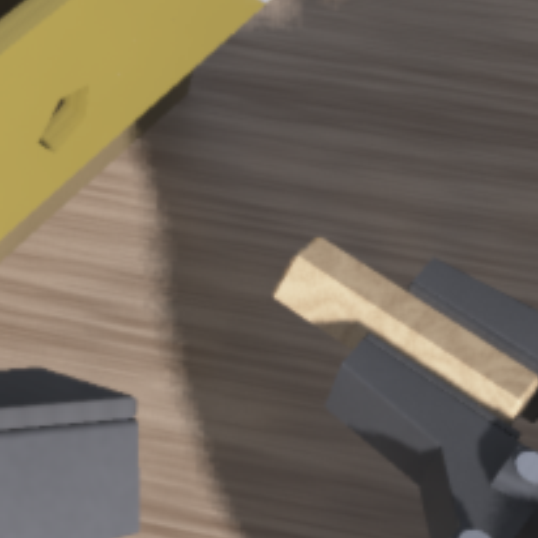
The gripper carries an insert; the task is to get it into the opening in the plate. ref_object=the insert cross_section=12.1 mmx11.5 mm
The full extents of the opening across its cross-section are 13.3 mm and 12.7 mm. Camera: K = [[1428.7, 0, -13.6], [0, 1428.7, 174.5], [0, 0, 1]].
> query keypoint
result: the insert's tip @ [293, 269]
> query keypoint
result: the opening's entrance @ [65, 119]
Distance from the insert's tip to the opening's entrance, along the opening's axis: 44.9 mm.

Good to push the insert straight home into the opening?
Yes. It's lined up and straight, so push it straight in.
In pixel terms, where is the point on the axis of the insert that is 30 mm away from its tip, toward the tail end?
[468, 384]
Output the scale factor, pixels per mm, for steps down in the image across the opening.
6.1
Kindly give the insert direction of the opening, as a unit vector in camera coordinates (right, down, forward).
[-0.75, -0.52, 0.41]
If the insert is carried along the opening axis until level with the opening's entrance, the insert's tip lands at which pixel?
[66, 120]
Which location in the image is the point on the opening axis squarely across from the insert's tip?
[293, 268]
